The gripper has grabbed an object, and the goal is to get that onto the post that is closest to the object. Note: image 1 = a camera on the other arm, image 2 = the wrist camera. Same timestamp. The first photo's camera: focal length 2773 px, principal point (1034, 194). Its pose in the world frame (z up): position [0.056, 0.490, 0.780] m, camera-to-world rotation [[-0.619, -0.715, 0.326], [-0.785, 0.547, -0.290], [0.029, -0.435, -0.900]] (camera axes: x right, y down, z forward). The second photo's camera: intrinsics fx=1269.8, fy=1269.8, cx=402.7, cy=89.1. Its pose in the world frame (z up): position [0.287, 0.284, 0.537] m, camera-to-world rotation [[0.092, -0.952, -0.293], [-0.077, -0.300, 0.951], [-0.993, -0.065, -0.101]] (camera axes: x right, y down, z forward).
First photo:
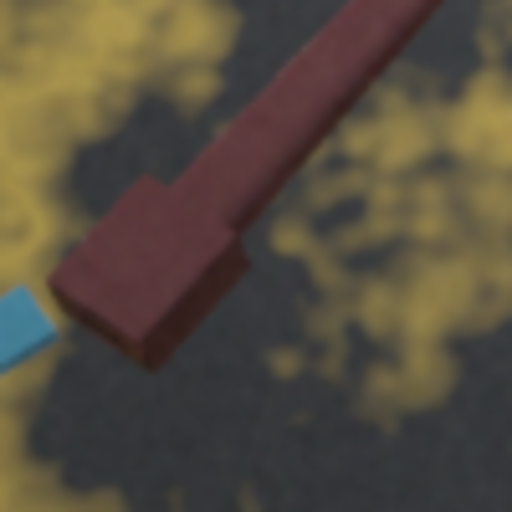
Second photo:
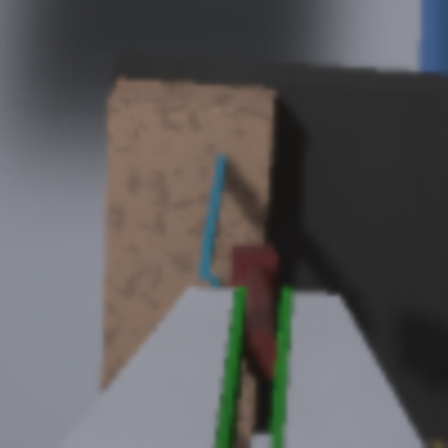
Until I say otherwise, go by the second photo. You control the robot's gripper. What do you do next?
Swing the object's tail end 18.6° away from the camera, pivoting on its leading end. Shift the object 8.3 mm left. Then guide it straight on.
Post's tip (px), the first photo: (42, 311)
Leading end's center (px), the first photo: (98, 329)
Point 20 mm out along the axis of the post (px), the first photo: (233, 190)
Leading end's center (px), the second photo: (251, 276)
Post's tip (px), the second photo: (205, 265)
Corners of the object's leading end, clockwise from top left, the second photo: (231, 243), (274, 244), (270, 309), (228, 308)
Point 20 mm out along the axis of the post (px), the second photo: (196, 317)
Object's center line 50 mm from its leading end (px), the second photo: (257, 323)
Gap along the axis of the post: 3.1 mm
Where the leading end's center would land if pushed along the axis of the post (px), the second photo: (251, 268)
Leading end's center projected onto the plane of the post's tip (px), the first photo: (69, 348)

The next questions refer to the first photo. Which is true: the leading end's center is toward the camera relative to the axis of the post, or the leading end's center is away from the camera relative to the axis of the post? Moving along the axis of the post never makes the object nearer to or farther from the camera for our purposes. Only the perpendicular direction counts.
Away

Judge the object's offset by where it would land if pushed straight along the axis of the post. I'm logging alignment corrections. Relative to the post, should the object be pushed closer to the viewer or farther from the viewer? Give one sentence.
It should be pushed closer to the viewer.

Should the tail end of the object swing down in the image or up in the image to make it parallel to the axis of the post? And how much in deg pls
Down, 15.2°
